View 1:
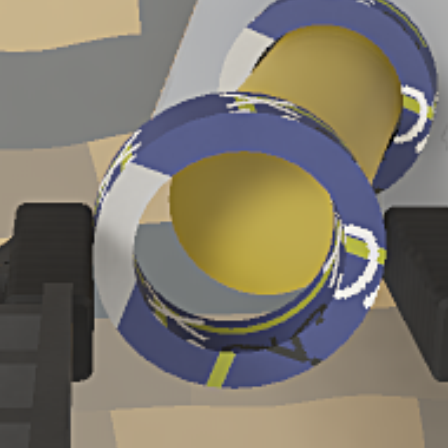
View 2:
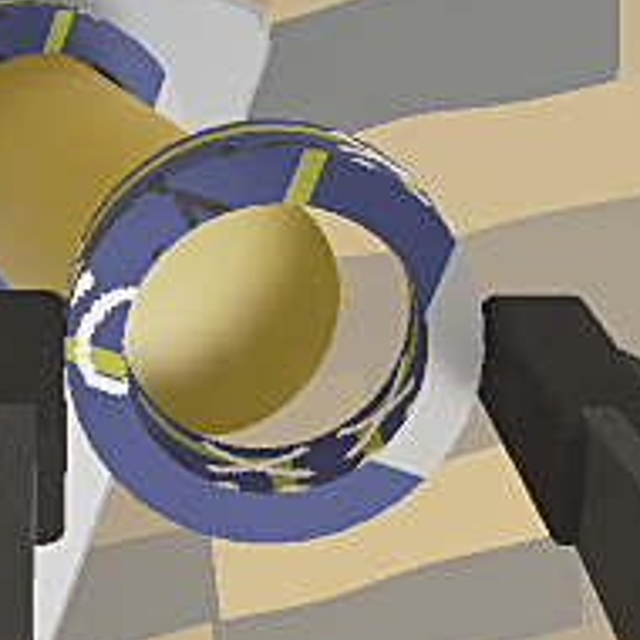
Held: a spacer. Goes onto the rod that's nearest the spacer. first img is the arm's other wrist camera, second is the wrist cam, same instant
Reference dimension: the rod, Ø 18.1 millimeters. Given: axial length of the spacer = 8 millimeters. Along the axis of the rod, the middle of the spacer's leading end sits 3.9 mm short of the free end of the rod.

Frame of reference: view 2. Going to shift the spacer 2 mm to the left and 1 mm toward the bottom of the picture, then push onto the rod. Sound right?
Not yet. Tilt the spacer's back end 17° to the right, pivoting on its leading end. Then make that move, and push it straight on.
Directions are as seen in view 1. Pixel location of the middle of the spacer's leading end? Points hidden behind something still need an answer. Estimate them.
[232, 226]
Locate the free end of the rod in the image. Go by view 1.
[259, 207]
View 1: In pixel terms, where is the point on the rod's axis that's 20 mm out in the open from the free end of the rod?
[215, 279]
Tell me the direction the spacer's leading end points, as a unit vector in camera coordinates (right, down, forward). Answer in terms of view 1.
[-0.06, -0.33, 0.94]
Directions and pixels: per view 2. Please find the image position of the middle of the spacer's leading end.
[265, 313]
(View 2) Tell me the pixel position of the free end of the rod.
[217, 311]
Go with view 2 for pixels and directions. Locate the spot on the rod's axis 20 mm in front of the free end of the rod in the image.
[337, 411]
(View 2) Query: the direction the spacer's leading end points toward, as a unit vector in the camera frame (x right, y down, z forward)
[-0.06, -0.33, 0.94]
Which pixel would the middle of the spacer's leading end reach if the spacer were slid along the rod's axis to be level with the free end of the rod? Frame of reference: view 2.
[243, 296]
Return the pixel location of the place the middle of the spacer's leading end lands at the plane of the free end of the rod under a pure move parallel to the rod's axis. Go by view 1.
[240, 214]
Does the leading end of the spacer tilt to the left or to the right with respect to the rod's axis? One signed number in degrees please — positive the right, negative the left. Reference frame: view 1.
-17
